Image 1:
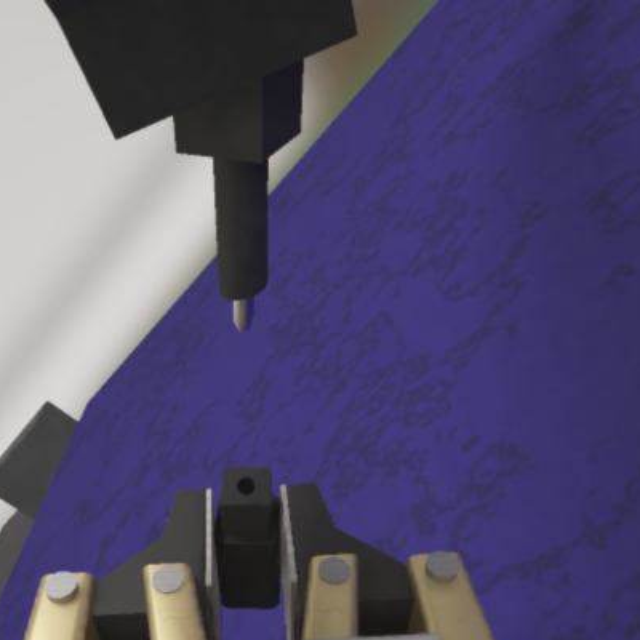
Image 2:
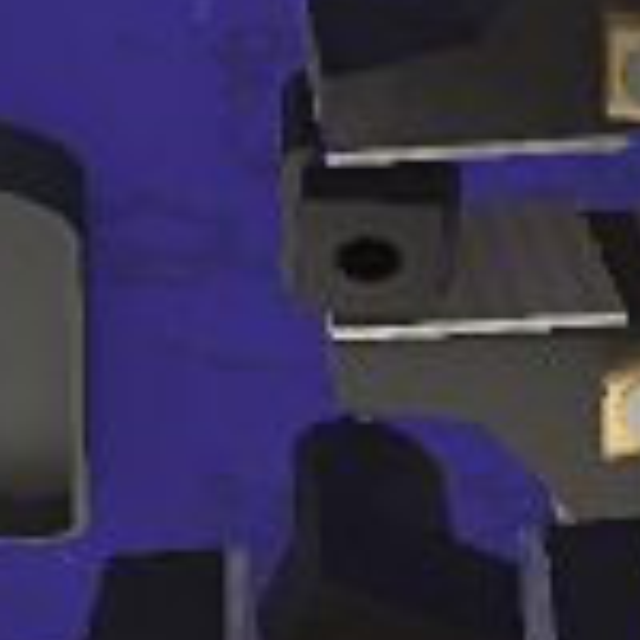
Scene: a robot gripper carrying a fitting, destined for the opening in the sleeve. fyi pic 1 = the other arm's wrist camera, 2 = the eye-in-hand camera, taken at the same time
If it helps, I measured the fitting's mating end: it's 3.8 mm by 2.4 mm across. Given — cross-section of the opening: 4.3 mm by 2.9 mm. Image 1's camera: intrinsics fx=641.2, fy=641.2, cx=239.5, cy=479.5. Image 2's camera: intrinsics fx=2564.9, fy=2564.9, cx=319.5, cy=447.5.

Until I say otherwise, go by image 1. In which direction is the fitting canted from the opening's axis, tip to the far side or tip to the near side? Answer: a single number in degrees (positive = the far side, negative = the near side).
+2
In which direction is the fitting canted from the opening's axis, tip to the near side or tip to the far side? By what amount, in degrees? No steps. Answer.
2° to the far side
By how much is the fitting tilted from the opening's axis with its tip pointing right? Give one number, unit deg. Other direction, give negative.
-1
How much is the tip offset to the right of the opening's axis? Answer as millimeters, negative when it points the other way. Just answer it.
+1
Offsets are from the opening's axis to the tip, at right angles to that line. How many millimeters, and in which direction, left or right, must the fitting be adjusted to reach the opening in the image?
1 mm, left
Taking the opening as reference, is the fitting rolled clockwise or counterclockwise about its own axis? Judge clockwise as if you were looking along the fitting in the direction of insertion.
Clockwise
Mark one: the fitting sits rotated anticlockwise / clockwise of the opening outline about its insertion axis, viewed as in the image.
clockwise
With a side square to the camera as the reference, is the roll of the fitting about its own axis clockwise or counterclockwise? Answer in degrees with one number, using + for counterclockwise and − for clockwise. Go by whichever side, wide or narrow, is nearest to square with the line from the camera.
-24
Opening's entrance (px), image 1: (246, 485)
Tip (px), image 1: (244, 327)
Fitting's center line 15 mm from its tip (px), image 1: (242, 213)
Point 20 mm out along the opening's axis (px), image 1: (241, 378)
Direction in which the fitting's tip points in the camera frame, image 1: [0.02, 0.74, 0.68]
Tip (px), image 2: (361, 426)
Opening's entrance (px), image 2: (368, 260)
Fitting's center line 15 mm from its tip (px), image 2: (377, 546)
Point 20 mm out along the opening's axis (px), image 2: (375, 384)
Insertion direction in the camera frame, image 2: [0.00, -0.42, 0.91]
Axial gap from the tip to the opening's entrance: 27 mm
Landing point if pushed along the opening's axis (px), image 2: (354, 250)
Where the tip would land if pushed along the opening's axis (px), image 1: (250, 481)
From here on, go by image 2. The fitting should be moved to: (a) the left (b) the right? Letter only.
b
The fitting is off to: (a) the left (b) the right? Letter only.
a
